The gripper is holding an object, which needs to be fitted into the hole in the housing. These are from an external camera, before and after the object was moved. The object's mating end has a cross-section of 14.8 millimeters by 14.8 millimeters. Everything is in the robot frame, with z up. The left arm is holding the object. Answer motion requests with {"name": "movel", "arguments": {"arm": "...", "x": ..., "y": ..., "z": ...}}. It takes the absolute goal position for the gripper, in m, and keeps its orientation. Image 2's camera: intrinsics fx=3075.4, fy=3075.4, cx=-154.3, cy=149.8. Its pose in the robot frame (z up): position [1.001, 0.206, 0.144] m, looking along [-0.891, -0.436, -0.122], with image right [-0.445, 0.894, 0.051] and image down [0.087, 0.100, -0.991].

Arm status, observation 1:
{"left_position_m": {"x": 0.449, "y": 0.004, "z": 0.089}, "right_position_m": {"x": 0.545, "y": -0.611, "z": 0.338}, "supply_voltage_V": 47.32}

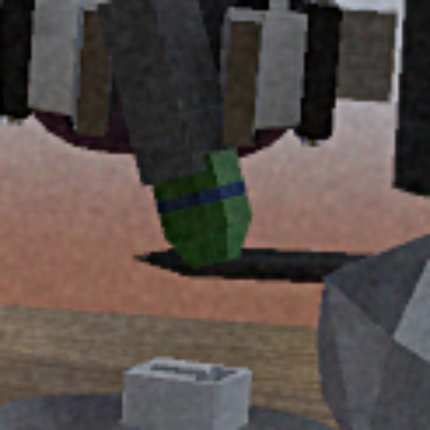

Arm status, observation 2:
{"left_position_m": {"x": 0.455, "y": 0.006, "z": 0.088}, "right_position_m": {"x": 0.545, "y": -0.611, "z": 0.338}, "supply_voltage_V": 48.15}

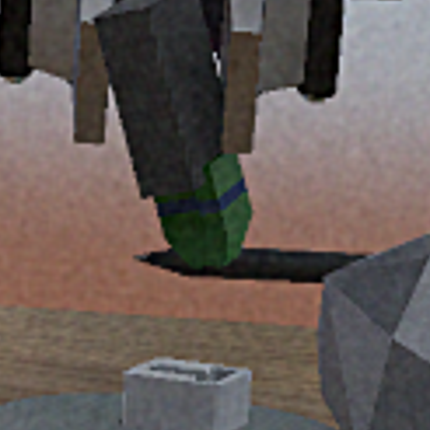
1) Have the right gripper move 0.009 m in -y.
{"name": "movel", "arguments": {"arm": "right", "x": 0.545, "y": -0.620, "z": 0.338}}
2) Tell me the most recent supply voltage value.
48.15 V
